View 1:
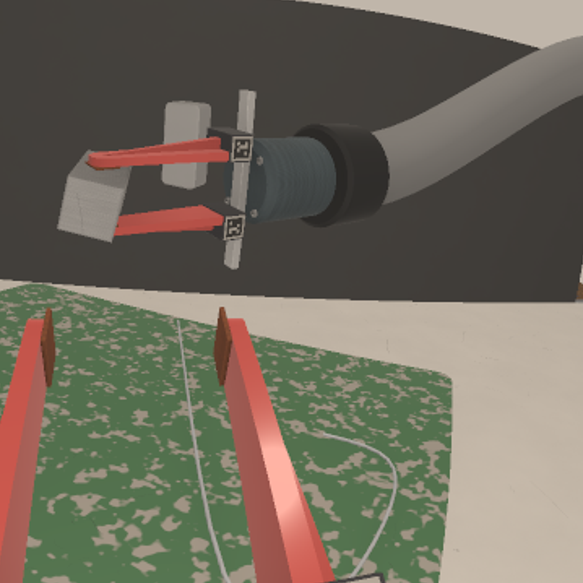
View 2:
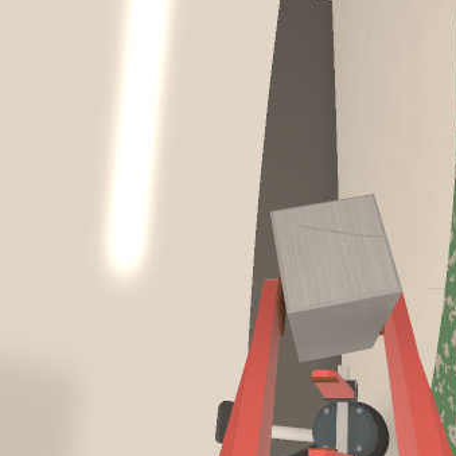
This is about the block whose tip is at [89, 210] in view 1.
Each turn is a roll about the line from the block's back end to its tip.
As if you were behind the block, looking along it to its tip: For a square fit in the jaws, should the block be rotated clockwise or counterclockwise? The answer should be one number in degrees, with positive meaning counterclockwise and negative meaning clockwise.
-11

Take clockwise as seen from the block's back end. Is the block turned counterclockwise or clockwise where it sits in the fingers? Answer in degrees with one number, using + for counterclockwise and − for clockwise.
11
